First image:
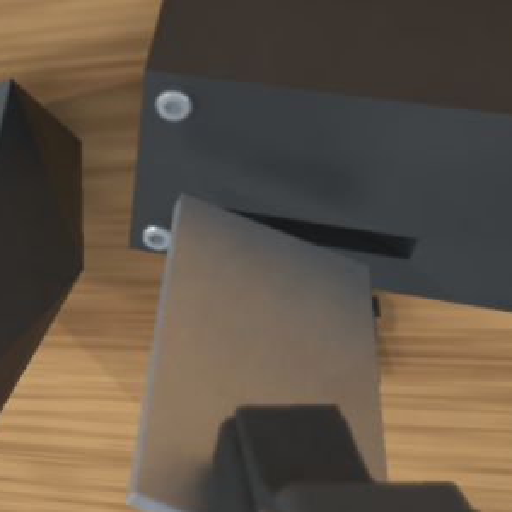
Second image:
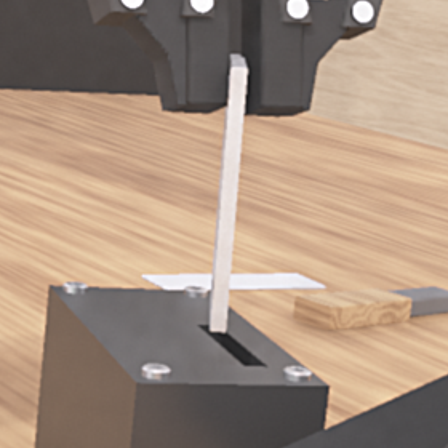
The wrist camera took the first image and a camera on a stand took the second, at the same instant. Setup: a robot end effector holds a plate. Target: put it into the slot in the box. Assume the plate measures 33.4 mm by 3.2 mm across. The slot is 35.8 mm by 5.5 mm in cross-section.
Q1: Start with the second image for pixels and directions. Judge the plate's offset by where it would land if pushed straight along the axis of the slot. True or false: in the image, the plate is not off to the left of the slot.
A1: False
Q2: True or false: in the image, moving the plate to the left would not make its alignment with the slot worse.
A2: False
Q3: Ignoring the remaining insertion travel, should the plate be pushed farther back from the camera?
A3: Yes.
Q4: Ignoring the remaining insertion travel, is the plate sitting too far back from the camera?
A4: No.
